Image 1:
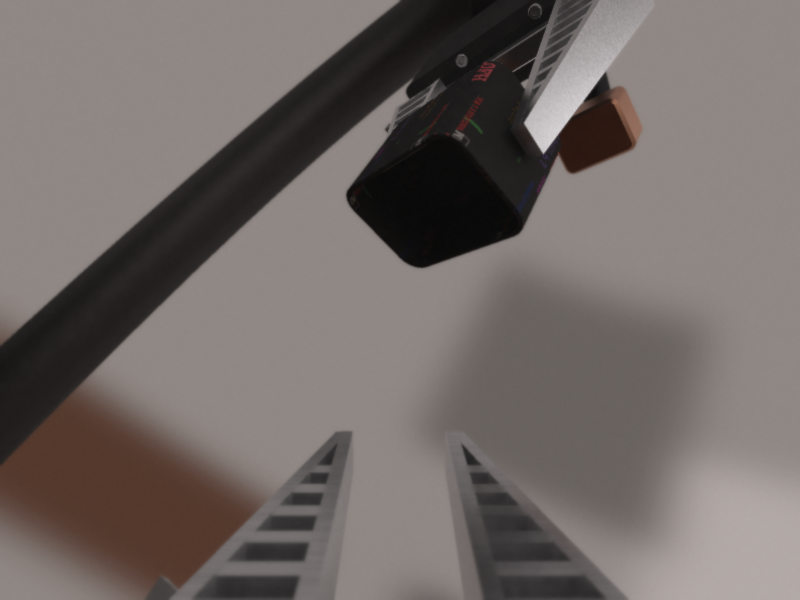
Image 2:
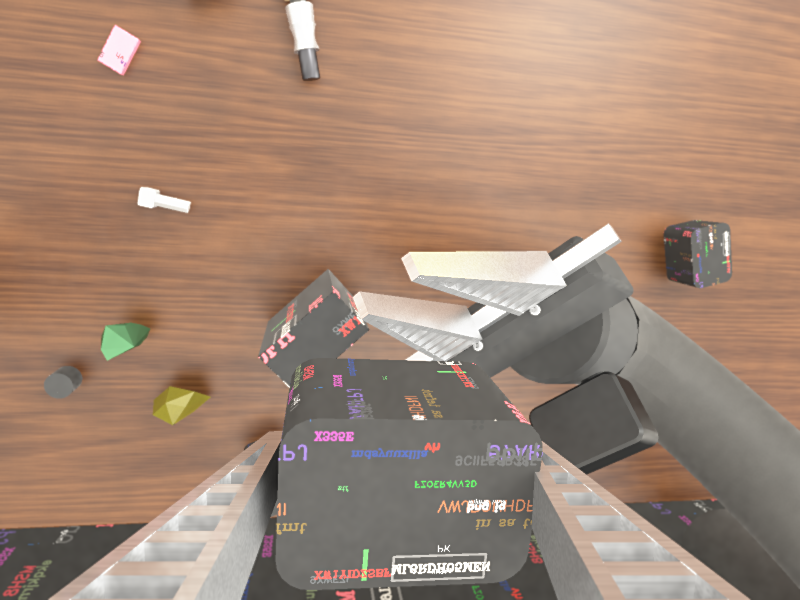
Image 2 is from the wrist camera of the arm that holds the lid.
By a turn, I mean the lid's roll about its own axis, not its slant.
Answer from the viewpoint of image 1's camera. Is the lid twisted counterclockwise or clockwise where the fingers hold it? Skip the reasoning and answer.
counterclockwise
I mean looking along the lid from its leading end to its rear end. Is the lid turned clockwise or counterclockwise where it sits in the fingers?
counterclockwise
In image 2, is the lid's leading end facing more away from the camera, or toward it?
away
